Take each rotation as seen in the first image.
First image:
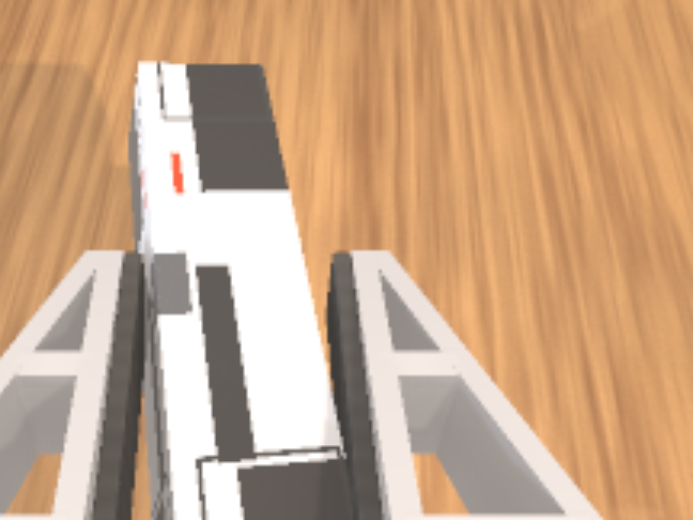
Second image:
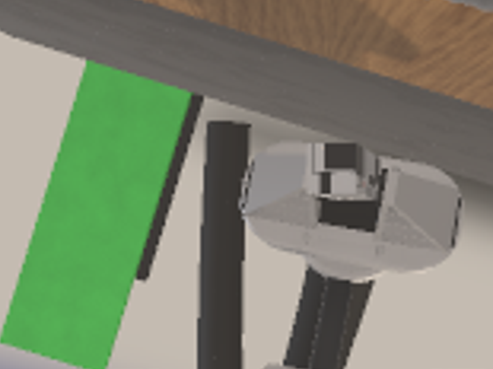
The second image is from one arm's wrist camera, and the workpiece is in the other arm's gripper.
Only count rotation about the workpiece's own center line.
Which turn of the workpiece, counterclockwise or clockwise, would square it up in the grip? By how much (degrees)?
10° counterclockwise

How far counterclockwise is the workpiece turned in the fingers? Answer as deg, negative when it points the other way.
-10
